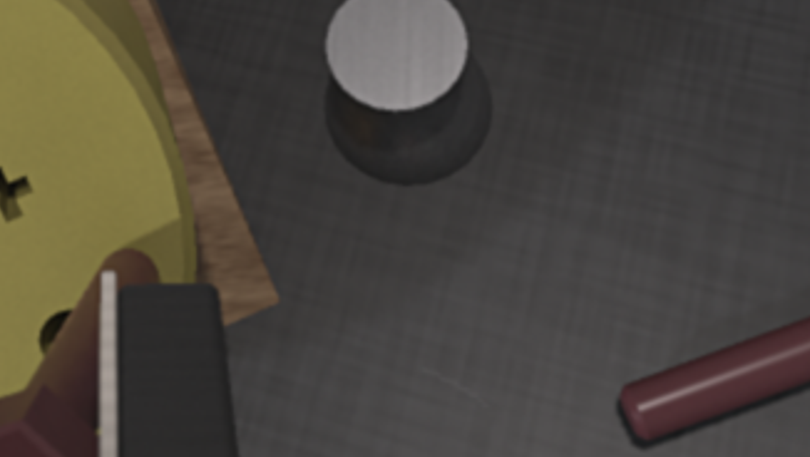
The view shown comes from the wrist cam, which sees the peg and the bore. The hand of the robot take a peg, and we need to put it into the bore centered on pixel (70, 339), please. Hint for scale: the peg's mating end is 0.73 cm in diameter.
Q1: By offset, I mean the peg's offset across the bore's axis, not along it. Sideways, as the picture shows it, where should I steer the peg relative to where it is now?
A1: Further left
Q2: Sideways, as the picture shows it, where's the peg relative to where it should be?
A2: Too far right
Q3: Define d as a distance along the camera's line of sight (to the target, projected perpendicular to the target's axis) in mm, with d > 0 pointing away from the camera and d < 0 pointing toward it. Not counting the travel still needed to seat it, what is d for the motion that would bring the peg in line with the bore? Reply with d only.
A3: 7.2
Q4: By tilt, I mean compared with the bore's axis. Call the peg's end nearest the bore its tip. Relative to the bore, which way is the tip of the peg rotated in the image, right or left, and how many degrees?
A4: Right, 10 degrees
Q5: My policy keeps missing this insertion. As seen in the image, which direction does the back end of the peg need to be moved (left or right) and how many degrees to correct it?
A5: Right, 10 degrees
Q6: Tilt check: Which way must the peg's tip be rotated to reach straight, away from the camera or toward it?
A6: The tip must be rotated 11° toward the camera.
